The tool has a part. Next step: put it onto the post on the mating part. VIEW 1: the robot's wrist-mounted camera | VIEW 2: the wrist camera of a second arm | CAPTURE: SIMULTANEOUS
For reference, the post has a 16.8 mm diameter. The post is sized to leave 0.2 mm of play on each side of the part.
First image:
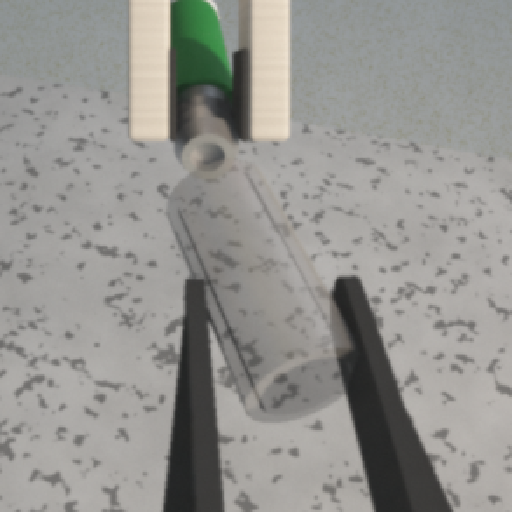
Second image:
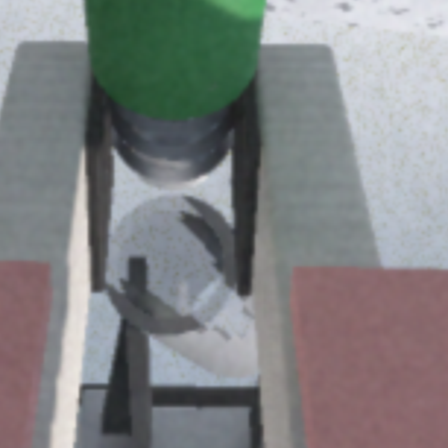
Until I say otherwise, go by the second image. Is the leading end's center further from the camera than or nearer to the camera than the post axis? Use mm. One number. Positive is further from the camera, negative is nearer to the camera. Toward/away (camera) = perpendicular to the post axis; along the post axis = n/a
-5.6
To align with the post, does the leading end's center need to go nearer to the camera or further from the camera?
Further
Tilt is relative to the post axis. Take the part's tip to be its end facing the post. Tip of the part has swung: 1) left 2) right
1
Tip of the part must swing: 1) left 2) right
2
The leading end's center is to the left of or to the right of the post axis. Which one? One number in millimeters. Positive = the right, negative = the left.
-0.2
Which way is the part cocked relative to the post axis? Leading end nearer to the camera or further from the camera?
Nearer
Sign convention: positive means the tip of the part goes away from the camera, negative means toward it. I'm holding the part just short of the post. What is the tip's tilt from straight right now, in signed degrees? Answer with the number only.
-10
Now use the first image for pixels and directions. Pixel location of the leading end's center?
(216, 199)
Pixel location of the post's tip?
(208, 157)
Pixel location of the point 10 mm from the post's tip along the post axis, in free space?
(211, 178)
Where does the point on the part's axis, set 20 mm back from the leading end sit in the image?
(249, 267)
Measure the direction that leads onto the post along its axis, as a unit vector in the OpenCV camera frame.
[0.00, -0.50, 0.87]
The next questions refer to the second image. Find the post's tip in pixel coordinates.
(172, 148)
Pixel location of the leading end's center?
(169, 263)
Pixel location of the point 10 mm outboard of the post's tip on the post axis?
(172, 181)
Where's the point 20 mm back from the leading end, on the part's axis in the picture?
(199, 289)
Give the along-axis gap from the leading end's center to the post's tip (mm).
27.1
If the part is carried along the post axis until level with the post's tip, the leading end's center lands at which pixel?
(170, 183)
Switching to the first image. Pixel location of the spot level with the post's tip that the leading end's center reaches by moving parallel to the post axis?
(208, 137)
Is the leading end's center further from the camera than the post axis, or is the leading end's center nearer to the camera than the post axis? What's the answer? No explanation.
Nearer
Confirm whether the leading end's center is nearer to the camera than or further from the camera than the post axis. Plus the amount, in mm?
5.5 mm nearer
